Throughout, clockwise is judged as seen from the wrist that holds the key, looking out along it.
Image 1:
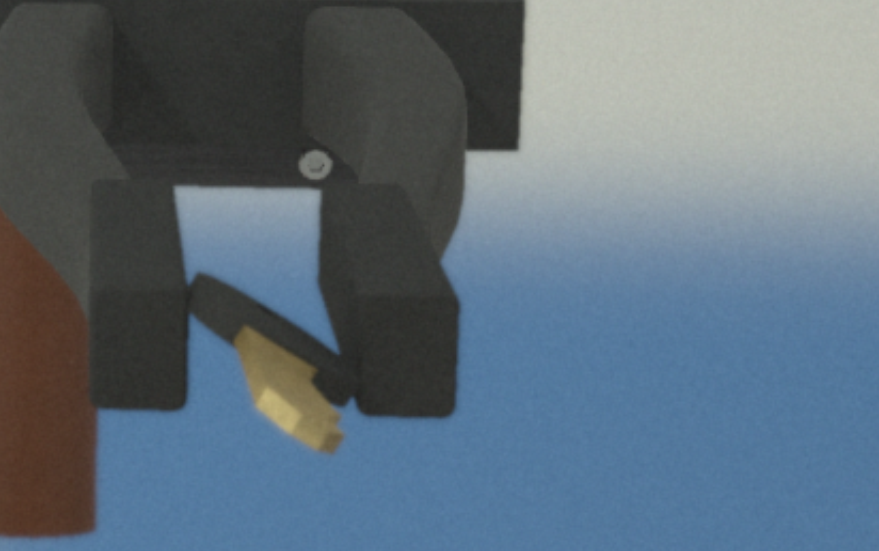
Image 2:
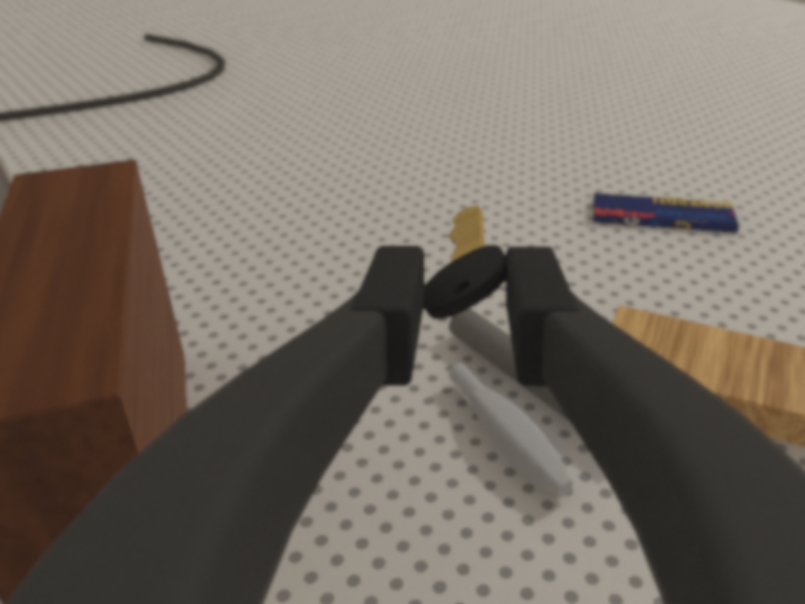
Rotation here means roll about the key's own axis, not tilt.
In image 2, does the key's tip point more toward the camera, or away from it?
Away
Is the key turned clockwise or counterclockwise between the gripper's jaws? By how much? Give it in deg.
Counterclockwise, 31 degrees
